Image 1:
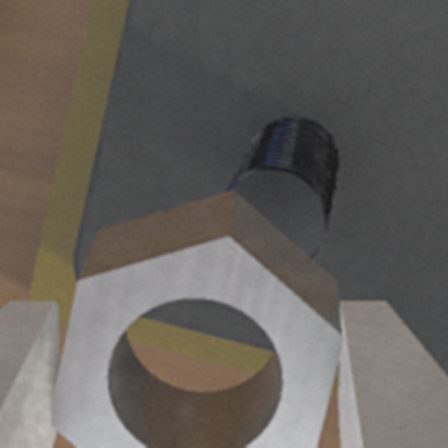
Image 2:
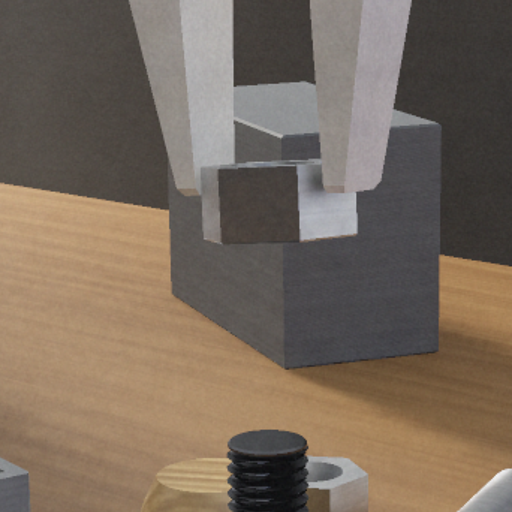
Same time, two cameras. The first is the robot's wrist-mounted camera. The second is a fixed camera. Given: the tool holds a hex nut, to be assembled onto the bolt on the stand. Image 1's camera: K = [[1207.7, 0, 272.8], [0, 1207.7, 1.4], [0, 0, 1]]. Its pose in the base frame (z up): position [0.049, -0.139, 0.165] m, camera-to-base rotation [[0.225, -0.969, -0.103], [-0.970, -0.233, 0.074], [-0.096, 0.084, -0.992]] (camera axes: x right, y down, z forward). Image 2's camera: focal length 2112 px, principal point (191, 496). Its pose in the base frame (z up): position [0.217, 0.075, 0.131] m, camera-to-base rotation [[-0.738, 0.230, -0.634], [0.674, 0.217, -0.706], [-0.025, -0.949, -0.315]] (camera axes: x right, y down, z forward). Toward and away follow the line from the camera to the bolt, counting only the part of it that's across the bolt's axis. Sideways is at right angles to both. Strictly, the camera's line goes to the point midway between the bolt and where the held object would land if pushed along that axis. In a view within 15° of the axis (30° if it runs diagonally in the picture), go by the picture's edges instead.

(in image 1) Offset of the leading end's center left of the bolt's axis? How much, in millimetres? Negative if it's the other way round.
2.4
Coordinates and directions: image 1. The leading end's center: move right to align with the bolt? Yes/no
Yes
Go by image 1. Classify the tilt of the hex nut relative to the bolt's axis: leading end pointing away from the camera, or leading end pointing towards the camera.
Towards
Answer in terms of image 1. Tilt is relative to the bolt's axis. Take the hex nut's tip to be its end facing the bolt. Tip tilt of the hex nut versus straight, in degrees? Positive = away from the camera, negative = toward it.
-3°
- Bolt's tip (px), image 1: (272, 221)
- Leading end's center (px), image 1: (203, 318)
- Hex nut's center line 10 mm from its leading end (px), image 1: (195, 379)
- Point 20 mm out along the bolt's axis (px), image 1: (249, 281)
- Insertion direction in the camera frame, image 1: [0.10, -0.08, 0.99]
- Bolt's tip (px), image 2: (267, 440)
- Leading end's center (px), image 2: (279, 237)
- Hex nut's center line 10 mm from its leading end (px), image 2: (276, 165)
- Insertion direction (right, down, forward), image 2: [0.03, 0.95, 0.32]
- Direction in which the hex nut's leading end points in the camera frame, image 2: [0.05, 0.98, 0.19]
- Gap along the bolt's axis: 29.9 mm
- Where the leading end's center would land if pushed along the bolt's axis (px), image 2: (282, 443)
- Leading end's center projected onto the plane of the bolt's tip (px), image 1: (247, 220)
